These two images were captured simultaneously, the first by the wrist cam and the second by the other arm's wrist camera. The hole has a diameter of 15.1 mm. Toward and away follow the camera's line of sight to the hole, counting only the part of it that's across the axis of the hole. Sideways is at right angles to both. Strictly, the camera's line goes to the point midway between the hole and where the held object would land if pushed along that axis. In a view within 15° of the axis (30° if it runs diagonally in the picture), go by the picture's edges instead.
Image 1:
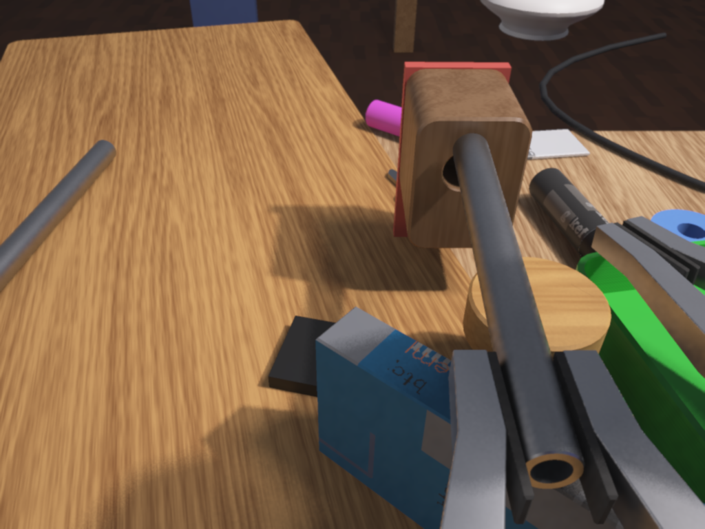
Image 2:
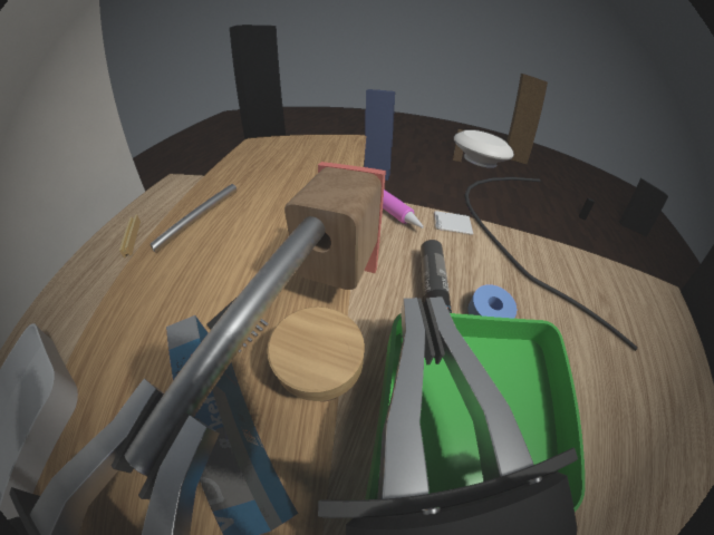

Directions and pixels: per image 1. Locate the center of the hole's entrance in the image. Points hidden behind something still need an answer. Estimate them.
[464, 172]
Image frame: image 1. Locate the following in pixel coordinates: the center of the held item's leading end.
[470, 149]
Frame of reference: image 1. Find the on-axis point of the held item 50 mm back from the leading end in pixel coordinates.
[492, 236]
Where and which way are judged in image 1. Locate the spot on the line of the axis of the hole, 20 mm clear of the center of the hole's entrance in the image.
[473, 203]
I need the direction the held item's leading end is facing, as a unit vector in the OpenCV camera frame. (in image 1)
[0.04, -0.62, 0.78]
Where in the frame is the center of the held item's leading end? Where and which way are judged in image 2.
[314, 226]
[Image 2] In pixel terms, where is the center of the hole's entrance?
[317, 240]
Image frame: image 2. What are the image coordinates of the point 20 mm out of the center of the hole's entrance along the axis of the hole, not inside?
[299, 266]
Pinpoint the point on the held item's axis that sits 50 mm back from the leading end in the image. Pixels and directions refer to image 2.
[252, 303]
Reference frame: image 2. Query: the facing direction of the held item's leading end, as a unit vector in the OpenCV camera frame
[0.38, -0.64, 0.66]
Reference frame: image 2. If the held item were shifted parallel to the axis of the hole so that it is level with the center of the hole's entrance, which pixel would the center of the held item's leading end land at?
[316, 224]
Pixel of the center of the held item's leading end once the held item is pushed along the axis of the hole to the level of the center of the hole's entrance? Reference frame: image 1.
[469, 145]
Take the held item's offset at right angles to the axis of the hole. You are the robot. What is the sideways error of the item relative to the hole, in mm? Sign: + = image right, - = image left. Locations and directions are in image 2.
-5.2 mm
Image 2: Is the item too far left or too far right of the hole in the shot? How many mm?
Left, 5.2 mm
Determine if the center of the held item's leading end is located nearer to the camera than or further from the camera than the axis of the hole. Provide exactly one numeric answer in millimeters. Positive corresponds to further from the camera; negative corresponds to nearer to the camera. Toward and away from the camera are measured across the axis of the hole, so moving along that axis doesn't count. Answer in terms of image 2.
-8.9
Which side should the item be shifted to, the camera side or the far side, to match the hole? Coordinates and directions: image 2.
The far side, 8.9 mm.
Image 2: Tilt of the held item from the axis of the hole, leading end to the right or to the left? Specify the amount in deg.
Right, 2°
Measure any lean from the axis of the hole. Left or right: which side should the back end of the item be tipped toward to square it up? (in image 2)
Right
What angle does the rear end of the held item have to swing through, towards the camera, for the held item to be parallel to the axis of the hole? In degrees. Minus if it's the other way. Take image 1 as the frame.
-1
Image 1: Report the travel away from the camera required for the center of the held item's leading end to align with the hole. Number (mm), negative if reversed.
9.4
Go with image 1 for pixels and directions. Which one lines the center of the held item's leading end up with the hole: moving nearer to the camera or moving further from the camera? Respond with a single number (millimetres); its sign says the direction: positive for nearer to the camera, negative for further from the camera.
-9.4
